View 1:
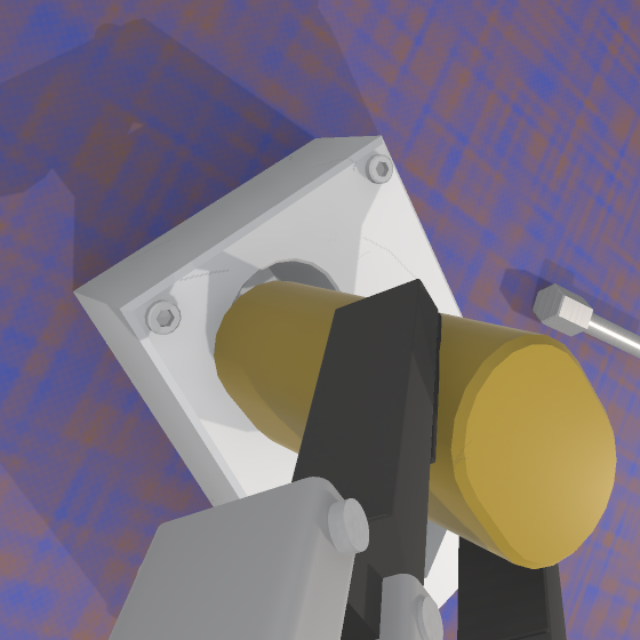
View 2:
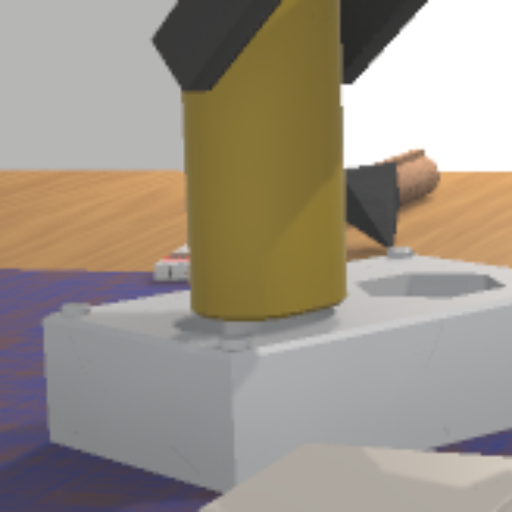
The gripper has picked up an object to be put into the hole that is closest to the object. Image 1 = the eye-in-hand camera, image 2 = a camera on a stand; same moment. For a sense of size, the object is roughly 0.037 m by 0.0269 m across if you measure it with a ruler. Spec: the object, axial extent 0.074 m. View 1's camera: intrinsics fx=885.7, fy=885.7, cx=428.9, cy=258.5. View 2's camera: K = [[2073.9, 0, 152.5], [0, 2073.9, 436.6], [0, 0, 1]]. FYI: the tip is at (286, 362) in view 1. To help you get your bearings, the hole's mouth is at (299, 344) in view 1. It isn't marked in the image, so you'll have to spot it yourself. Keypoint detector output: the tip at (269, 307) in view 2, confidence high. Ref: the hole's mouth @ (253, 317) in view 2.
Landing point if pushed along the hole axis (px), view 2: (269, 321)
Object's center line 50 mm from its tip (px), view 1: (438, 417)
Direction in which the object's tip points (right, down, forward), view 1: [-0.62, -0.09, 0.78]
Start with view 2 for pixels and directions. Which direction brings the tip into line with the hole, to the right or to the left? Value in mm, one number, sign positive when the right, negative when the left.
-3.5
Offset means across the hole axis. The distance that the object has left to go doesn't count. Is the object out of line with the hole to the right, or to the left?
right
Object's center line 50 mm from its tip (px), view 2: (261, 72)
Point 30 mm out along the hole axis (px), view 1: (381, 370)
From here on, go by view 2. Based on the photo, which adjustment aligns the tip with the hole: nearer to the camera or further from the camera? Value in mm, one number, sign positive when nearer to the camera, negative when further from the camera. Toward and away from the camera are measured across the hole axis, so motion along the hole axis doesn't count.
-4.5
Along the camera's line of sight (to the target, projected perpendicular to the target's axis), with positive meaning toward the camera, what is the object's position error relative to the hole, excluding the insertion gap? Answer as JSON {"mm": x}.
{"mm": 4.5}
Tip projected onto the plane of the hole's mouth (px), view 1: (279, 360)
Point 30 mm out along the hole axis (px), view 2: (248, 180)
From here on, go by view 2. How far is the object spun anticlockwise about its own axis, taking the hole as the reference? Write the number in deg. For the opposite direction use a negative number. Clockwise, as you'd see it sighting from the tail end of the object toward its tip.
7.7
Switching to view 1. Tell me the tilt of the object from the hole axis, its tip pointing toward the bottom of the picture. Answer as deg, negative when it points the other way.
0.0
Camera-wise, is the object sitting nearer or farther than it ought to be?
nearer
